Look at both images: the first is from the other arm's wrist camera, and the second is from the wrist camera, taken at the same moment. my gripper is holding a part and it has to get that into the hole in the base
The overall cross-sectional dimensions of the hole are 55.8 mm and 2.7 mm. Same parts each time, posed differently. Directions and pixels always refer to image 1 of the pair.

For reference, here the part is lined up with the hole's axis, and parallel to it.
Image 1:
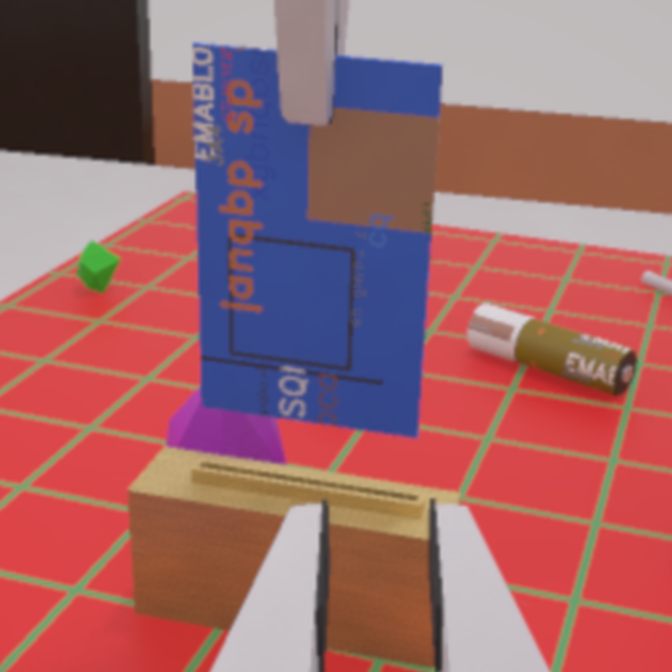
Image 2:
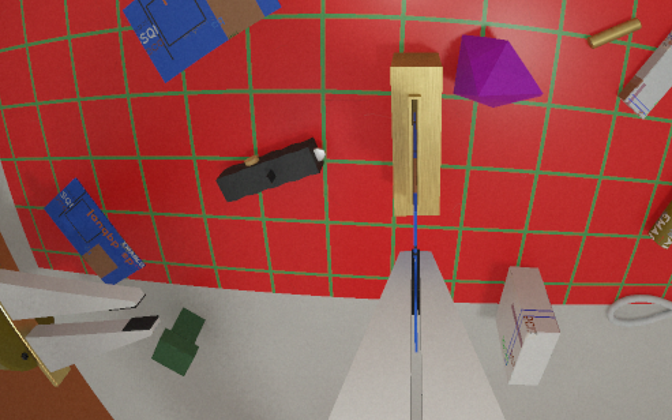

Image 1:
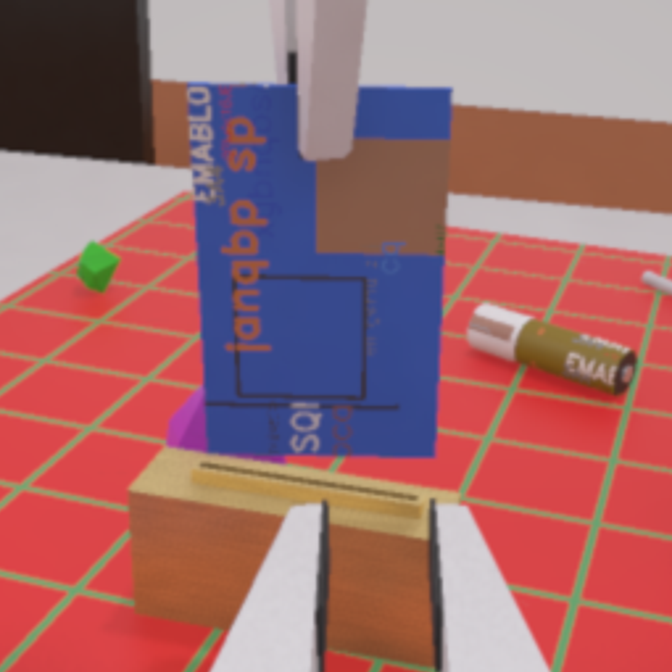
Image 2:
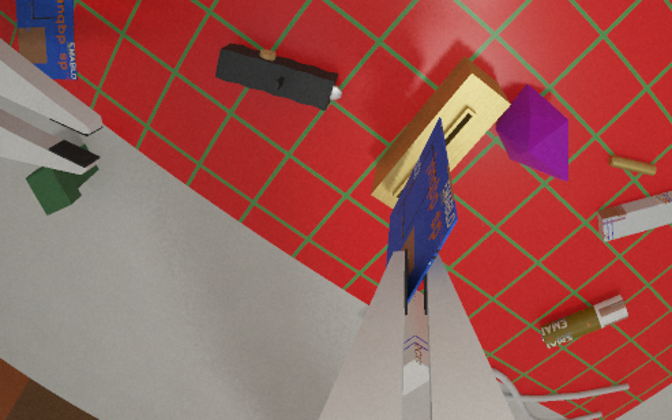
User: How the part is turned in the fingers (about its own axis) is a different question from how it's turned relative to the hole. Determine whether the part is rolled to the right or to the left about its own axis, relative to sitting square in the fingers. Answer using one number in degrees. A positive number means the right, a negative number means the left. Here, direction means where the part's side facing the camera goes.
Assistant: -25
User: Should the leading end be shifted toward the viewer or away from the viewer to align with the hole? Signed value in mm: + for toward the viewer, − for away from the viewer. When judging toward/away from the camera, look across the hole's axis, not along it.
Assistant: -8.1
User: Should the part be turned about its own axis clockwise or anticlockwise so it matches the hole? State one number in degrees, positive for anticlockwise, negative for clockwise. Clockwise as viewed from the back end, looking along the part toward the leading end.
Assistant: -13
